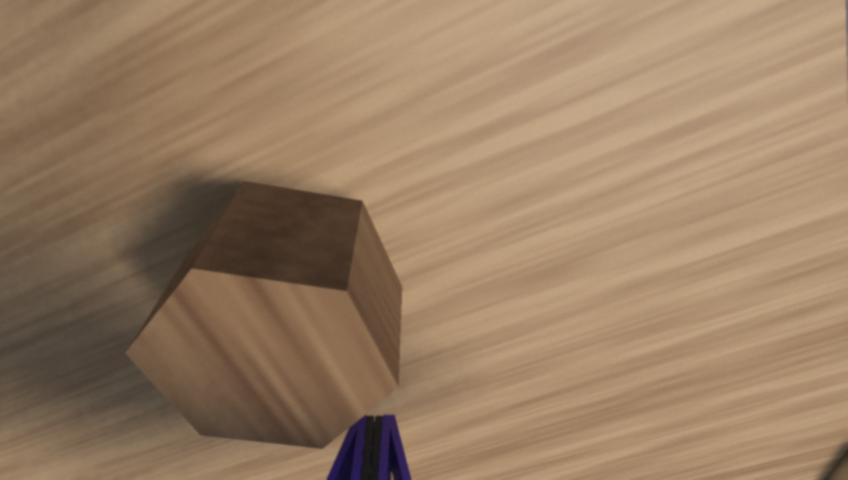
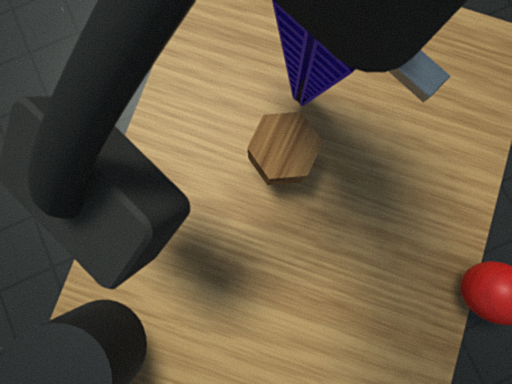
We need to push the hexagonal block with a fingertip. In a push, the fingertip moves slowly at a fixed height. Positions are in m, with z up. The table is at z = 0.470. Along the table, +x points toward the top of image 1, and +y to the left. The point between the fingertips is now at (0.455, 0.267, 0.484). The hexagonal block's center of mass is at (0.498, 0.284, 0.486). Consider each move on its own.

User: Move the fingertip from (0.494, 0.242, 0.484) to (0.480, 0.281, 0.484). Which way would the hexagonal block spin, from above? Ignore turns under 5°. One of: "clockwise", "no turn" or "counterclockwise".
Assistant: clockwise

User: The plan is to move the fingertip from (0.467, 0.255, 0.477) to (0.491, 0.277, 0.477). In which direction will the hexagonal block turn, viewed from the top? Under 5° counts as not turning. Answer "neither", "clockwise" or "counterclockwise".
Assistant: neither

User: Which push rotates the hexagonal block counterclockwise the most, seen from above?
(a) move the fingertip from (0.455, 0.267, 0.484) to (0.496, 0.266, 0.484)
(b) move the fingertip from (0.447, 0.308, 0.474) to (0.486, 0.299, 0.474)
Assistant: (a)

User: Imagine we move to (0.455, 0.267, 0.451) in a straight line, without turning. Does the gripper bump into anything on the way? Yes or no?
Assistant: Yes

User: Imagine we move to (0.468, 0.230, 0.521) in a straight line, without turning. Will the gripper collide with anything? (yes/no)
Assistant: no
